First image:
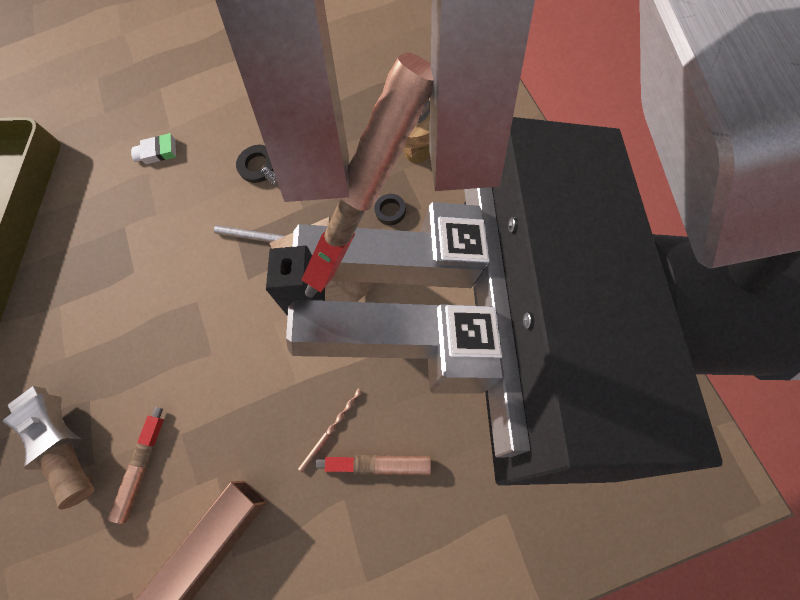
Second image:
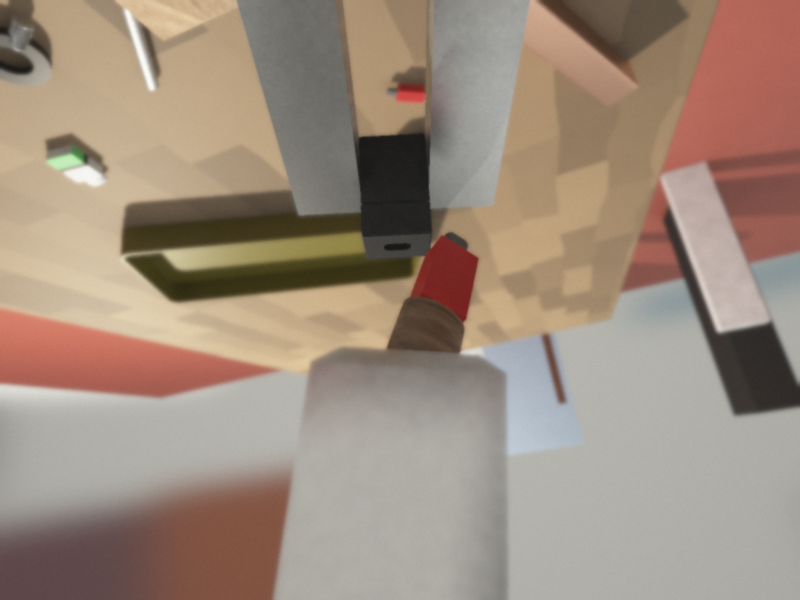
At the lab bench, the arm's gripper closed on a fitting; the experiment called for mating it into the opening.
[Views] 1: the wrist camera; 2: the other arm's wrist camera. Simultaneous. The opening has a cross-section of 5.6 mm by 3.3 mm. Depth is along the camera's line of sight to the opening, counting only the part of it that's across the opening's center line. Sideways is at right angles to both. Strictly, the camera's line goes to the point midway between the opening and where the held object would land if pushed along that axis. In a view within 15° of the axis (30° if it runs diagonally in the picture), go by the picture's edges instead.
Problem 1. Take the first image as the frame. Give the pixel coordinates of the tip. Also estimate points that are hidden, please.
(311, 292)

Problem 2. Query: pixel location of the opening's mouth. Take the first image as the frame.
(286, 266)

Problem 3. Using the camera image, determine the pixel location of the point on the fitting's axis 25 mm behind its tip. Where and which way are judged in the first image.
(342, 227)

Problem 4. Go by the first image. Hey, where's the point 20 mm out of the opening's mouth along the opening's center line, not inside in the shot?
(261, 229)

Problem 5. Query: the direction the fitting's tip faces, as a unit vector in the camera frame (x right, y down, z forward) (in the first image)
[-0.43, 0.62, 0.66]

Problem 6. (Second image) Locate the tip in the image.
(456, 240)

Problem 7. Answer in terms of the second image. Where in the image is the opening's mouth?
(397, 247)

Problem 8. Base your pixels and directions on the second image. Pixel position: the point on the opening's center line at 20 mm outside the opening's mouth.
(402, 340)

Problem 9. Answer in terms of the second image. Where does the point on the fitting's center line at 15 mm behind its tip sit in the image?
(442, 288)

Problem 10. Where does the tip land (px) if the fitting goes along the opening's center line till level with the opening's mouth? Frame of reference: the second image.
(454, 223)

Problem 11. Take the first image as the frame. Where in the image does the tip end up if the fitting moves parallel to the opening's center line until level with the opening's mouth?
(314, 297)

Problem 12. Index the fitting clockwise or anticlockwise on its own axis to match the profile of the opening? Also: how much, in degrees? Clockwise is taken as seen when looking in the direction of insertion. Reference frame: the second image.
27° anticlockwise

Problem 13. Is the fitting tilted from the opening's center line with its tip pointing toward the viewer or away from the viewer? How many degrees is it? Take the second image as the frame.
34° away

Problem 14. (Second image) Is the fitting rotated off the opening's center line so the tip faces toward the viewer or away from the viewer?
Away

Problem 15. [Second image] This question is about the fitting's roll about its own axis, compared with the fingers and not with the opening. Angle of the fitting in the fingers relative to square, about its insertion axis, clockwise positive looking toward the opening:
+25°

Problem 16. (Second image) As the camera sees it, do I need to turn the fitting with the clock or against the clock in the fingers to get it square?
against

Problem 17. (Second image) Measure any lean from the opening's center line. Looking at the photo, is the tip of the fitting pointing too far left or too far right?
It's pointing too far right.

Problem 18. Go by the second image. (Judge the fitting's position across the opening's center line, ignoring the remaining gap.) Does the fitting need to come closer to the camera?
No.

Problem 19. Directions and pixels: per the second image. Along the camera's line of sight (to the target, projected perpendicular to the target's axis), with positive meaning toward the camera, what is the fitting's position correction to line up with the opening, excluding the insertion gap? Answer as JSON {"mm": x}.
{"mm": -8}
